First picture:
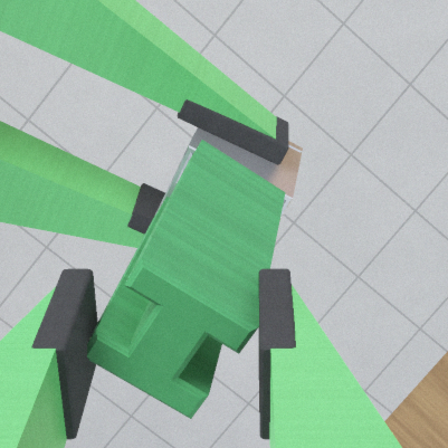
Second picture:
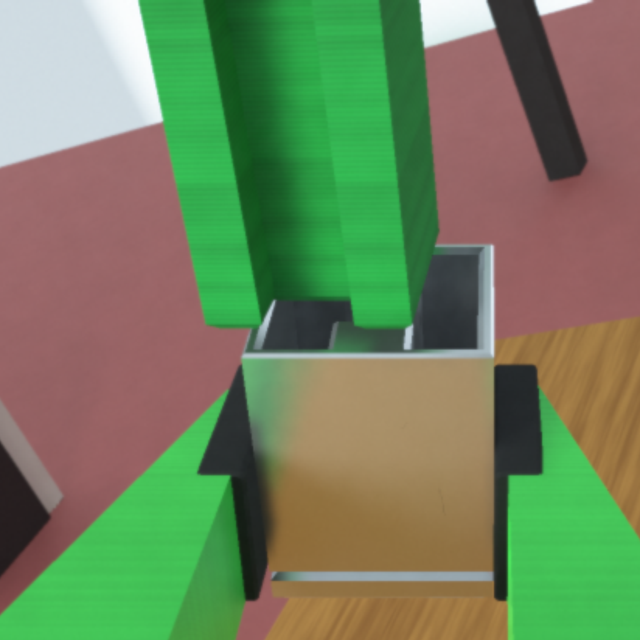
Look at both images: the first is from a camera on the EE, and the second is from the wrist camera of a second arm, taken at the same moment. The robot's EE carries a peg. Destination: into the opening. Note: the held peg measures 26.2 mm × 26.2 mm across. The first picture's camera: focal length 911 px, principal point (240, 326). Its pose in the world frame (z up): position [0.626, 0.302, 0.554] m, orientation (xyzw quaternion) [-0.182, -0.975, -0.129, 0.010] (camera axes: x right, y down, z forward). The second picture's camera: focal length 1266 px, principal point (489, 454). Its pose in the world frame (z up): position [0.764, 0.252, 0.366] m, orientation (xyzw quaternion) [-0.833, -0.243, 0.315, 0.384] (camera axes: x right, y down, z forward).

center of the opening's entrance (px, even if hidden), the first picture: (216, 219)
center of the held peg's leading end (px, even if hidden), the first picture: (219, 203)
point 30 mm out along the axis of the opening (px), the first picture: (198, 268)
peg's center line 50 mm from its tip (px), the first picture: (190, 280)
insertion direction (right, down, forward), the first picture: [0.13, -0.51, 0.85]
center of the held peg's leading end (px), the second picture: (329, 283)
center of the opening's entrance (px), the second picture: (376, 294)
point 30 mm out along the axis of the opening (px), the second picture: (363, 74)
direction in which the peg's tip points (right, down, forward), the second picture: [0.05, 0.81, 0.58]
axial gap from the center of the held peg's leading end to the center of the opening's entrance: 3 mm
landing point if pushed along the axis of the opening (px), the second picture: (331, 299)
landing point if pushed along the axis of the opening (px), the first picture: (220, 199)
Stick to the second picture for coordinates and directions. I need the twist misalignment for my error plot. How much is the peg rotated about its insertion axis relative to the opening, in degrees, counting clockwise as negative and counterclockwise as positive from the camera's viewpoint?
-6°
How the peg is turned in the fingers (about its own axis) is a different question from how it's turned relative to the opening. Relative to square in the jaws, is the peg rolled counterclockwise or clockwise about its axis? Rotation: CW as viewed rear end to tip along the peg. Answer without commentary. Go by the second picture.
clockwise
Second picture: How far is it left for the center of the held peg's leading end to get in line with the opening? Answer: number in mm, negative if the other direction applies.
-6
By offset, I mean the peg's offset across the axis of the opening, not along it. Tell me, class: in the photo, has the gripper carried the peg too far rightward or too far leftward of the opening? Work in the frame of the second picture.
It has carried it too far leftward.
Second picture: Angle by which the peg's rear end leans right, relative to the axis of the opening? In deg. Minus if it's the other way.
-3
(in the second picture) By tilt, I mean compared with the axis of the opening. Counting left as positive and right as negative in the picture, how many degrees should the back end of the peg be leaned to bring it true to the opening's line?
-3°
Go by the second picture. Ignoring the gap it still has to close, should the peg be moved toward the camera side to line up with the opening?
No
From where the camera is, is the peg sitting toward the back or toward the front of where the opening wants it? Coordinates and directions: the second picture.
front
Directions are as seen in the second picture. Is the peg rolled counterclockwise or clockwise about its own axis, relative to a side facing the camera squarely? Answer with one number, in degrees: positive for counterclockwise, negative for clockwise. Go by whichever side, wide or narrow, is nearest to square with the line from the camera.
-15
